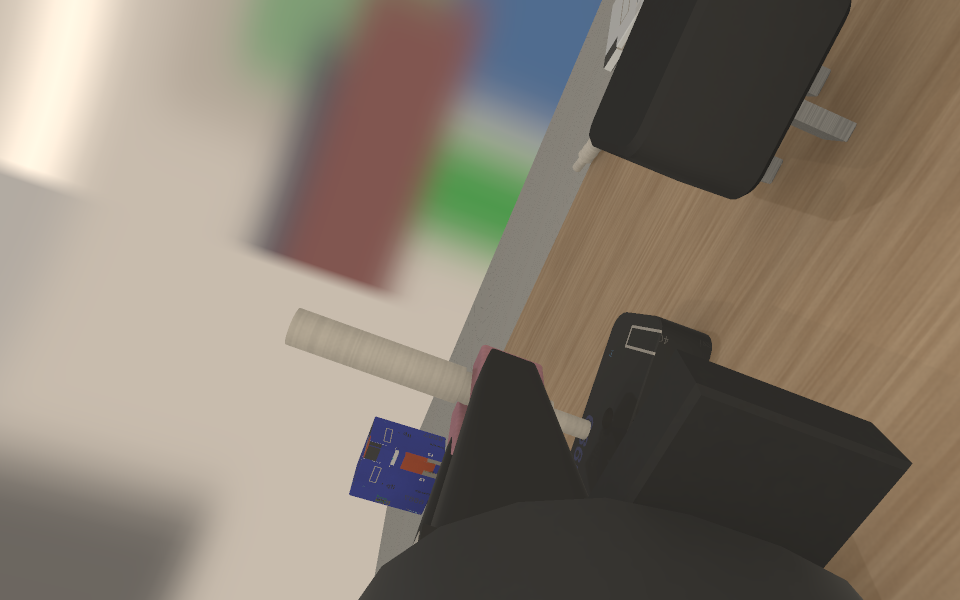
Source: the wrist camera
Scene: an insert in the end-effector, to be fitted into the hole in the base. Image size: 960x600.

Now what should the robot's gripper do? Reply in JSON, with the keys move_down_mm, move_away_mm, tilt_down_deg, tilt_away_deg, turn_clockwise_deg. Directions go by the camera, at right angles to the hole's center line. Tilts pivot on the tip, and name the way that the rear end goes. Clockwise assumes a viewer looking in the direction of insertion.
{"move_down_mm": -4.7, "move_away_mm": -0.3, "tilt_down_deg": 2, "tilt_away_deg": -3, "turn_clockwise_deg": 0}
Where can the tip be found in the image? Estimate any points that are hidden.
(586, 430)
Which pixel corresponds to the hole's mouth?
(607, 418)
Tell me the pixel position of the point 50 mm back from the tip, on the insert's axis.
(408, 367)
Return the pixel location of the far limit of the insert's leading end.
(583, 429)
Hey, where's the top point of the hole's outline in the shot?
(610, 407)
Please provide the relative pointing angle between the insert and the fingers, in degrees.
90°
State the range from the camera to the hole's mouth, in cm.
16.1 cm
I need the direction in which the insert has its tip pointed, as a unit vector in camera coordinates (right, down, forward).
[0.93, 0.35, 0.10]
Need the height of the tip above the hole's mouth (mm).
4.6 mm
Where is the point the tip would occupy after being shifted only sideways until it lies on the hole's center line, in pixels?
(592, 413)
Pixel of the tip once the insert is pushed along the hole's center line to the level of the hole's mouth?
(602, 435)
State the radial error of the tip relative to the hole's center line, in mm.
4.7 mm
